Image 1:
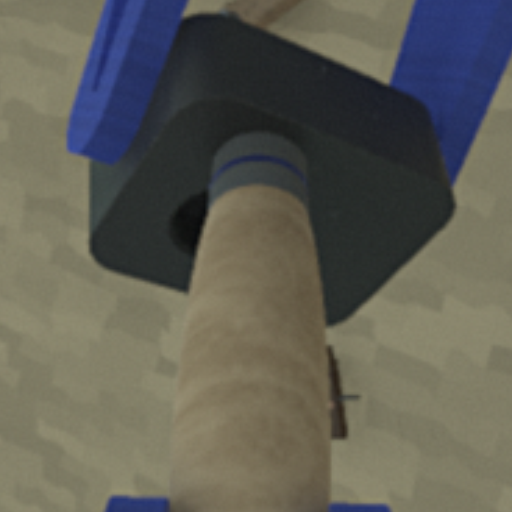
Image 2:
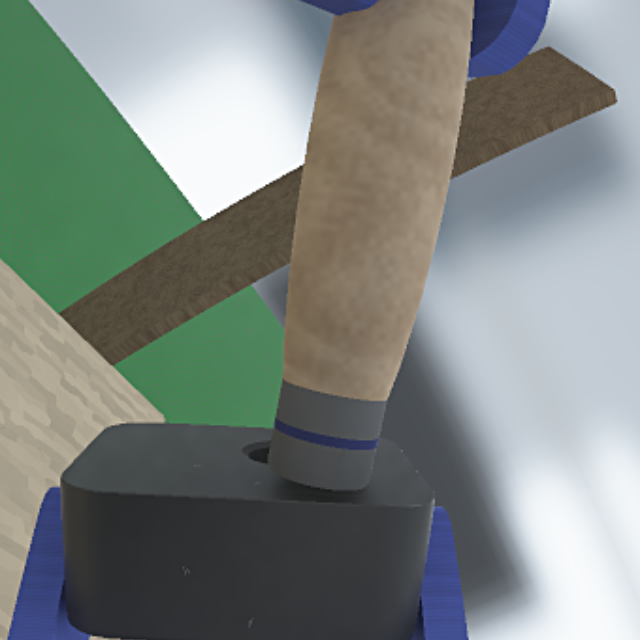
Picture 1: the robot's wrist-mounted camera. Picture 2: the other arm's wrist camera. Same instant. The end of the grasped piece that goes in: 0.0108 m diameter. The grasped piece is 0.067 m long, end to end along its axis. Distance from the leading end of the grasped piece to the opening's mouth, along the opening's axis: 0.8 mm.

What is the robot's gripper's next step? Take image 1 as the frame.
Tilt the grasped piece's back end 6° right and 3° away from the camera, pivoting on its leading end. Move the grasped piece 5.1 mm left and 10.1 mm away from the camera. Then slide it straight in.
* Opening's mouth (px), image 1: (222, 225)
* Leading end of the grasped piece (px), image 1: (260, 166)
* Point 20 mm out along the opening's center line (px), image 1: (234, 358)
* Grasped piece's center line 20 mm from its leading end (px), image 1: (255, 296)
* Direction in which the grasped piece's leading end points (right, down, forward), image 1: [0.03, -0.86, 0.50]
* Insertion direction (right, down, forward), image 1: [-0.08, -0.88, 0.46]
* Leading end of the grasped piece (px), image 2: (317, 474)
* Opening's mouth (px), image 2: (297, 453)
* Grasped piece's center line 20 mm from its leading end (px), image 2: (355, 282)
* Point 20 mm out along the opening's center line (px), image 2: (308, 284)
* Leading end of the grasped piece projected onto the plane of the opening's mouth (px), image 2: (317, 481)
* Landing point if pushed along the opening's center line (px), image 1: (259, 162)
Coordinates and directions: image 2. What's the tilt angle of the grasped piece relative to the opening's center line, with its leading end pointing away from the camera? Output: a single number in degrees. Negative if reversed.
-1
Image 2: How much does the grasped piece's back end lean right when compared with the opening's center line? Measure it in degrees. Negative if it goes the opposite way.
7
